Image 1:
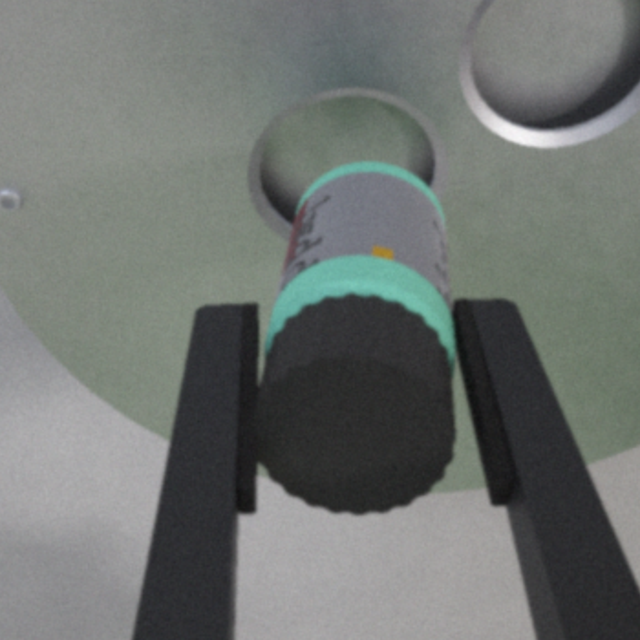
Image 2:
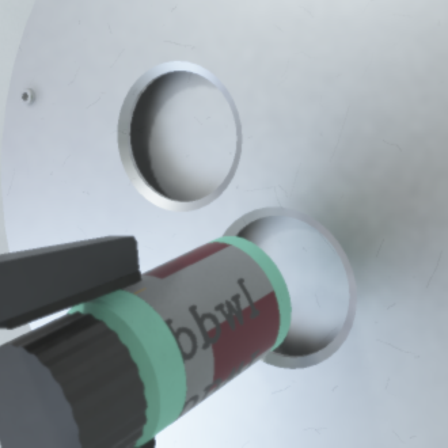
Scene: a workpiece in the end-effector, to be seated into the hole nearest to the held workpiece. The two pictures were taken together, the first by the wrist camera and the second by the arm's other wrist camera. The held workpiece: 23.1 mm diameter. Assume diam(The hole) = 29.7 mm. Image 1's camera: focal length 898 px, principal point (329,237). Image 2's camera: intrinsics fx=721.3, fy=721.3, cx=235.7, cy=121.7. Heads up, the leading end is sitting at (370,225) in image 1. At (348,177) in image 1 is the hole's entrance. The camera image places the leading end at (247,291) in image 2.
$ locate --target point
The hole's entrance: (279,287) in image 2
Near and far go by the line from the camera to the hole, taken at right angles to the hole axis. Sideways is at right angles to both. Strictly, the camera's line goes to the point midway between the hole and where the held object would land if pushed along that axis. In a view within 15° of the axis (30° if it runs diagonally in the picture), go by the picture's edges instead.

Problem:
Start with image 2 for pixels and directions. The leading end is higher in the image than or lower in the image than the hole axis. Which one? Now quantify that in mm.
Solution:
Higher, 2.3 mm
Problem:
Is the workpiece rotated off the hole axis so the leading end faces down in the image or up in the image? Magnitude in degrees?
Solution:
Up, 3°
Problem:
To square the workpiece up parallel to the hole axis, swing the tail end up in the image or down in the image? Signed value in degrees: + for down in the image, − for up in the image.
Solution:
-3
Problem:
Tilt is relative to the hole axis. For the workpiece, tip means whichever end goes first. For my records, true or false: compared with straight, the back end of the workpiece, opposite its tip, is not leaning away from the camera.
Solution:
False
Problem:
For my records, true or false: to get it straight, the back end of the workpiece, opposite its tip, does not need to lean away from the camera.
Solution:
True
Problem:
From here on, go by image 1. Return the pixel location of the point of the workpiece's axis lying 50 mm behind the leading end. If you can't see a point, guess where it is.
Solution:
(352,439)
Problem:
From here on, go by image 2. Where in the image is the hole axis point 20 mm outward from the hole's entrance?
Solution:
(231,313)
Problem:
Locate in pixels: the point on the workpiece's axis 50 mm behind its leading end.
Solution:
(29,420)
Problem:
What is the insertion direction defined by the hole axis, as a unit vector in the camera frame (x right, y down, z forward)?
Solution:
[0.49, -0.03, 0.87]
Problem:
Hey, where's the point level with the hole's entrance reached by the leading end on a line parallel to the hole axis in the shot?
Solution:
(278,275)
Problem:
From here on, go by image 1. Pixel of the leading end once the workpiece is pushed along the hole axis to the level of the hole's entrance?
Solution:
(363,177)
